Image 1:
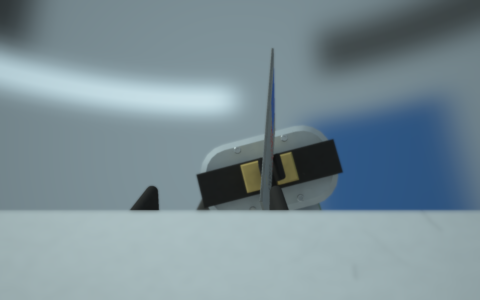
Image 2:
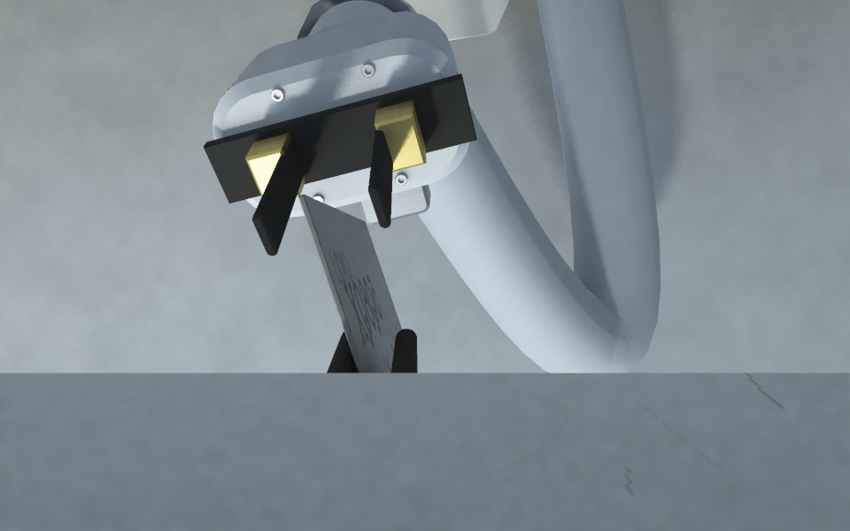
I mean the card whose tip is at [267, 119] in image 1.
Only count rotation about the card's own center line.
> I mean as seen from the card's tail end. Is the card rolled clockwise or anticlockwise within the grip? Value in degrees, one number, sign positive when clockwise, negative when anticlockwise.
-19
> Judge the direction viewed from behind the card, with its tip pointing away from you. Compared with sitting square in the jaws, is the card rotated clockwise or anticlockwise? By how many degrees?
Anticlockwise, 19 deg
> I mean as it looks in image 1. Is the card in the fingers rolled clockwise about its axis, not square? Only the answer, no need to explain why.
Yes
